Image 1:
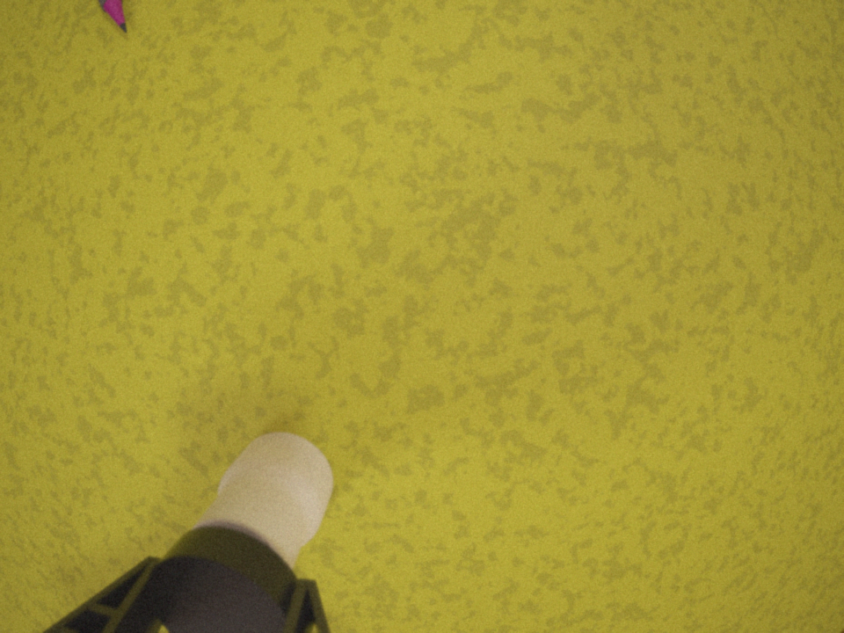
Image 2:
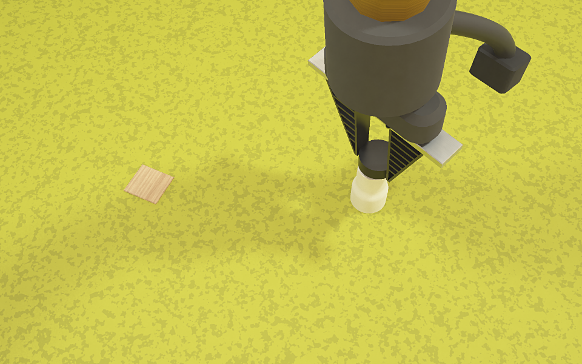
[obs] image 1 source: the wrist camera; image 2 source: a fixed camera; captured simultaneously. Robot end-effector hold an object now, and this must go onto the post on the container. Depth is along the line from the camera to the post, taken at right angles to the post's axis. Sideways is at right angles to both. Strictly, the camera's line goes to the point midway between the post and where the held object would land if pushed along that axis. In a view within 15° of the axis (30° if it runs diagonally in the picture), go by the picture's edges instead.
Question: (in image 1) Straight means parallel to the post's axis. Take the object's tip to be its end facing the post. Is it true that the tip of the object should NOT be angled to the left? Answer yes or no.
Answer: no

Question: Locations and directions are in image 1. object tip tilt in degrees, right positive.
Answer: 2

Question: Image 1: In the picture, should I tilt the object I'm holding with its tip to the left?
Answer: Yes

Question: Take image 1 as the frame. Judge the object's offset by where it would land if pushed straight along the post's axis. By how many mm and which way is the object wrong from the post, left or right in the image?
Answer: 2 mm right

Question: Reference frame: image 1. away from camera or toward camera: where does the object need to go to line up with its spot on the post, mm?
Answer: away from camera, 2 mm

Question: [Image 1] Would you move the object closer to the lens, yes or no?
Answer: No

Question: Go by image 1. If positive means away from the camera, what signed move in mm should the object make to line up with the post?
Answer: +2 mm
